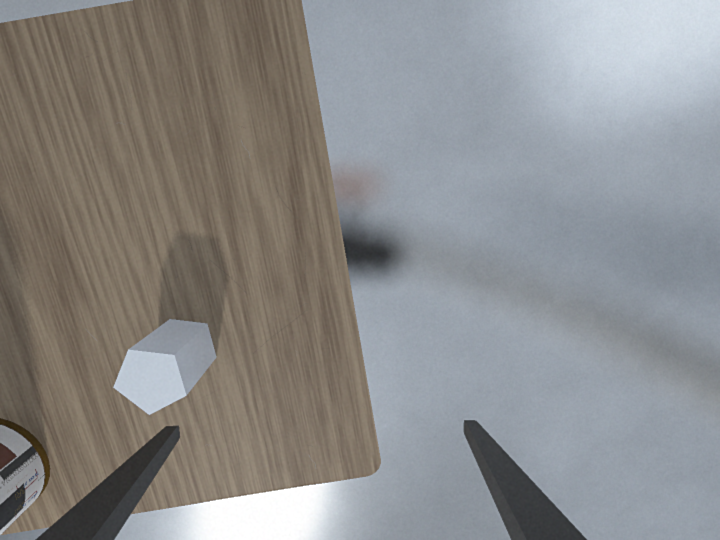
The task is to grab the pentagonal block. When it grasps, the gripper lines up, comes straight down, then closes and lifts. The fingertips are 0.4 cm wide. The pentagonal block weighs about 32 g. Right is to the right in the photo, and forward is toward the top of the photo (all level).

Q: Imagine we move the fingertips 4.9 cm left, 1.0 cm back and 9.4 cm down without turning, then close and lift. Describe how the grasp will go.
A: A finger hits the pentagonal block on the way in.

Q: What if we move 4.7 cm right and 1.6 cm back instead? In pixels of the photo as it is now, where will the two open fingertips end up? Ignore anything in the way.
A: (338, 475) and (609, 468)

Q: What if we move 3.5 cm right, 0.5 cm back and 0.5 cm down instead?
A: (300, 433) and (566, 428)

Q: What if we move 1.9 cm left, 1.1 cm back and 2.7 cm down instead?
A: (161, 414) and (391, 410)

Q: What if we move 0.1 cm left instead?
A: (177, 430) and (461, 425)

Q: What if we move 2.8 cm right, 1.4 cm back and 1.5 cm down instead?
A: (285, 440) and (529, 435)

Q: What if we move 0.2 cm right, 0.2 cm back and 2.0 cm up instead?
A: (155, 486) and (494, 478)

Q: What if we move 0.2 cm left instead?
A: (172, 431) and (456, 425)

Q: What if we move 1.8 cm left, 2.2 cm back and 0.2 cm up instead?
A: (125, 499) and (403, 493)
